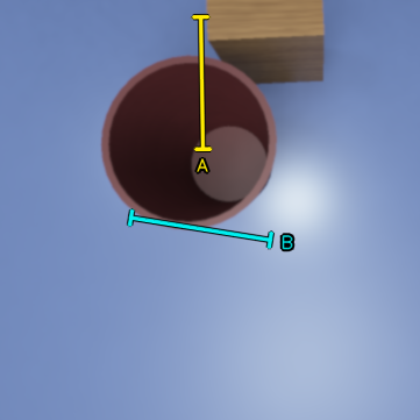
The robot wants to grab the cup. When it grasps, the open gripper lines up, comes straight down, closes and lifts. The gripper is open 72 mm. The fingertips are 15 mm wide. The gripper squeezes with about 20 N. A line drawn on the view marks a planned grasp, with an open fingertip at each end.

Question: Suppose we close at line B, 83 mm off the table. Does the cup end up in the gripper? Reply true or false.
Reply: false
